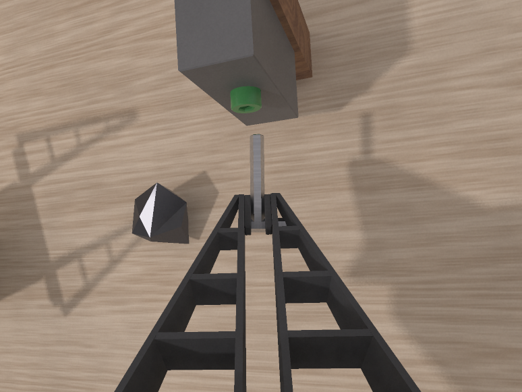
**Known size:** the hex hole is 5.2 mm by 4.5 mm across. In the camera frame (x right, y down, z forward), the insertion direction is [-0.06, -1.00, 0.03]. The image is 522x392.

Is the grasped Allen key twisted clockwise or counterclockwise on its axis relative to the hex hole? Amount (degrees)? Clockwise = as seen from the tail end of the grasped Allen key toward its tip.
Hard to tell from this view: somewhere between 21° clockwise and 12° counterclockwise. A closer look or another angle would help.

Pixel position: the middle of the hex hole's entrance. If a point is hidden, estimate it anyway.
(246, 108)

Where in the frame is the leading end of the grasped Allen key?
(256, 135)

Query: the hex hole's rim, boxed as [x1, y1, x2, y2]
[239, 106, 253, 111]

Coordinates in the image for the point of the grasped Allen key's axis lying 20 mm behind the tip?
(257, 192)

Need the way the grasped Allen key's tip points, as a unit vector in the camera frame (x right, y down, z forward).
[-0.01, -1.00, 0.02]

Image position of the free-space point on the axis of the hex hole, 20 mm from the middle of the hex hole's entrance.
(249, 165)

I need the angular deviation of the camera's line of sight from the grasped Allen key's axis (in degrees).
76°

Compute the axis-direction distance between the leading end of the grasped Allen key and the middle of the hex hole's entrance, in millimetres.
9.8 mm

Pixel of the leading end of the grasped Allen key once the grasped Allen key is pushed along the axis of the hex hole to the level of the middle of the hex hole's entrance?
(255, 107)

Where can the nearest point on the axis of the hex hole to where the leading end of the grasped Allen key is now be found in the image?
(248, 136)
